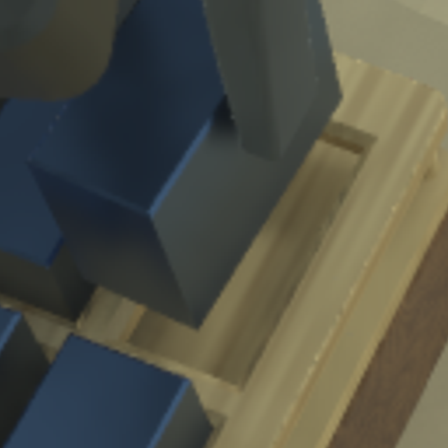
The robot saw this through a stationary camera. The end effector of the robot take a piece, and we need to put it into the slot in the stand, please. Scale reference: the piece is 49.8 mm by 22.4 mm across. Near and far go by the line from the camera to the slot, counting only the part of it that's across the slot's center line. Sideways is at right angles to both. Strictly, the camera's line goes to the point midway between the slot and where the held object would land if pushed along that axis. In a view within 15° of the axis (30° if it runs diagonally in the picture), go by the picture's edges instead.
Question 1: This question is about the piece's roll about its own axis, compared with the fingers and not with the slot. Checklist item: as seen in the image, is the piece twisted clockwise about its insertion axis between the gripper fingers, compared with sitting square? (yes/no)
Yes
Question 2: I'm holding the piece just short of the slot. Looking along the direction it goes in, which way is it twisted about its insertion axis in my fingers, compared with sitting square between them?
Clockwise
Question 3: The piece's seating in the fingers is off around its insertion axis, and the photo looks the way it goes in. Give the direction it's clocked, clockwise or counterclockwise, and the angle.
clockwise, 3°
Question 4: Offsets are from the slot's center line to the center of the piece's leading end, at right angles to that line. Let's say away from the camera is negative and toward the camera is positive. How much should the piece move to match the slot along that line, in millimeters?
+5 mm
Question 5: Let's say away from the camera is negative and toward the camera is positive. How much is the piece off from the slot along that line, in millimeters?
-5 mm
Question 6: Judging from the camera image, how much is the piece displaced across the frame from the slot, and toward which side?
1 mm toward the left
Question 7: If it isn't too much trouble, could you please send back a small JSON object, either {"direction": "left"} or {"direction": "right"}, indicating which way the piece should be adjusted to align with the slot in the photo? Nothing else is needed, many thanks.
{"direction": "right"}
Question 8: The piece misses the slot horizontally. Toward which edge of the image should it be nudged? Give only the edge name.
right
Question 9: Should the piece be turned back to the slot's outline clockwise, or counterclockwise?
counterclockwise
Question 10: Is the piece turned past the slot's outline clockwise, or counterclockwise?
clockwise
